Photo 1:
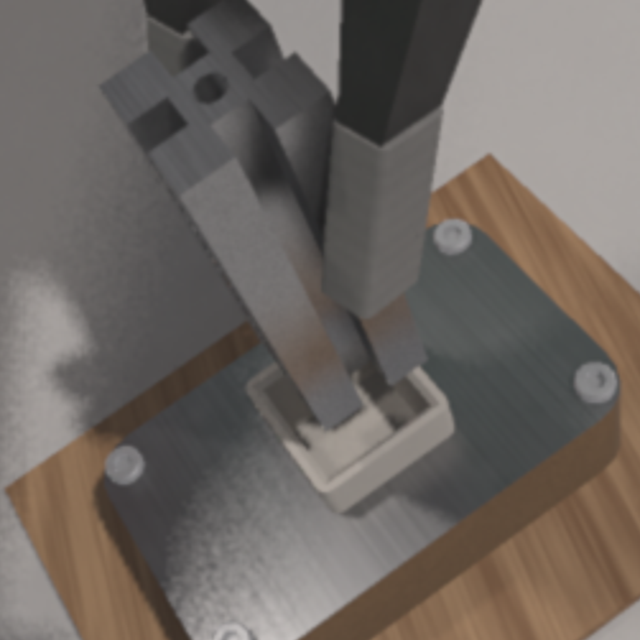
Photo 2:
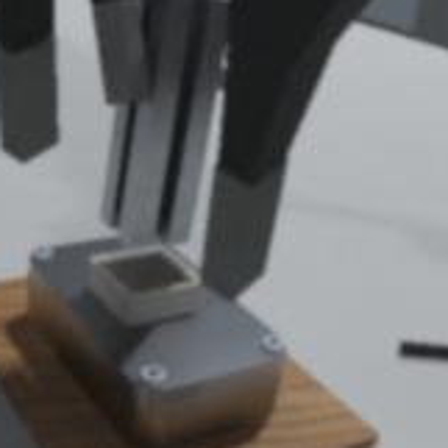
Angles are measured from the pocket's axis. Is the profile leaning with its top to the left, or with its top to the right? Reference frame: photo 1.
Top to the left

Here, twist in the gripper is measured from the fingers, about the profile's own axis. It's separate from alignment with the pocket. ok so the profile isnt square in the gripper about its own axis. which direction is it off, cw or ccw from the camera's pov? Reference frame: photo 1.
cw

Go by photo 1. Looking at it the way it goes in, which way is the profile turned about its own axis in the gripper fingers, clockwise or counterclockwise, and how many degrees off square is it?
16° clockwise

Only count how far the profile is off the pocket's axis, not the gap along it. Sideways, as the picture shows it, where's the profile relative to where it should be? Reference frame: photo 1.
Too far right

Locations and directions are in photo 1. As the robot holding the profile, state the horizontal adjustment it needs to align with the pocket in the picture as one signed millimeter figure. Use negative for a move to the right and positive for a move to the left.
+2.8 mm

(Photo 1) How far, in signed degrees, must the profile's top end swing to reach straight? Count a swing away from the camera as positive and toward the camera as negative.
+3°

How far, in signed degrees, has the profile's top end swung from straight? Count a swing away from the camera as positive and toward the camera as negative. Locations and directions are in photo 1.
-3°

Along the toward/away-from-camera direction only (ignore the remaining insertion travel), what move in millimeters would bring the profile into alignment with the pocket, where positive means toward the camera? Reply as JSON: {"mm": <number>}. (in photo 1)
{"mm": 1.2}

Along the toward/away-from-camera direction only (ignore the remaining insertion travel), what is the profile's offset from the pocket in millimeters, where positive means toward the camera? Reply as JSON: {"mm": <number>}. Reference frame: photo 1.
{"mm": -1.2}

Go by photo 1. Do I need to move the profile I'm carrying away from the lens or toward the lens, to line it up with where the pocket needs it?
I need to move it toward the lens.
